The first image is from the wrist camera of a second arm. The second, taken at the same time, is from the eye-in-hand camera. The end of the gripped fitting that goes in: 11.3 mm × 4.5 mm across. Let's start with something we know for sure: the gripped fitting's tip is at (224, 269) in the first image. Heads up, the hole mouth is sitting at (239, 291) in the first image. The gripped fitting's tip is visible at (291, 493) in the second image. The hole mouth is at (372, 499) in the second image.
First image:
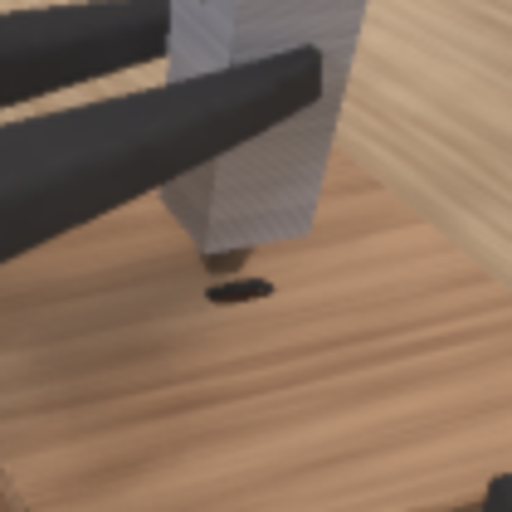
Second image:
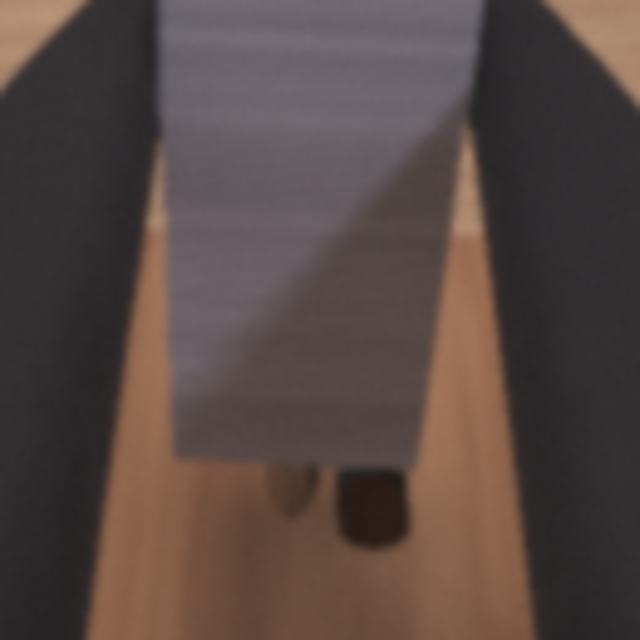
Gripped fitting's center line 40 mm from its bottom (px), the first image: (256, 64)
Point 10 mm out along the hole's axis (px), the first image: (245, 243)
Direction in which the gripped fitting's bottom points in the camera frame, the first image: [-0.03, 0.76, 0.65]
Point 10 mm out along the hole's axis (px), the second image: (376, 410)
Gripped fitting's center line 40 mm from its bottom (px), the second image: (313, 76)
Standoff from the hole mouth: 0.3 mm
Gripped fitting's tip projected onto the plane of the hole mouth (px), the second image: (291, 495)
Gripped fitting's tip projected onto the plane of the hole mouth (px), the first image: (224, 271)

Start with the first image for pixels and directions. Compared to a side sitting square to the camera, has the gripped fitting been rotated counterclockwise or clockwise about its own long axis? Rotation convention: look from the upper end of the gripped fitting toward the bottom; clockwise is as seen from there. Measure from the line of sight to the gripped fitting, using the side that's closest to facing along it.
Counterclockwise

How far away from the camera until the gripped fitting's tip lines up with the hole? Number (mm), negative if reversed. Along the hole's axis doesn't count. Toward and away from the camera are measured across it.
-6.2

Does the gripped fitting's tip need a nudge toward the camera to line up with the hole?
Yes

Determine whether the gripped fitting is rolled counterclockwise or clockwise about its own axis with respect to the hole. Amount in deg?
0 degrees

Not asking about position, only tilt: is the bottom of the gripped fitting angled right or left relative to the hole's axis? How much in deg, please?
Left, 2 degrees

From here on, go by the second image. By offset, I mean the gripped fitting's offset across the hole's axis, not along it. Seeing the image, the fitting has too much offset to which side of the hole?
The left

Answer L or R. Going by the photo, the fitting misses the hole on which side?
L
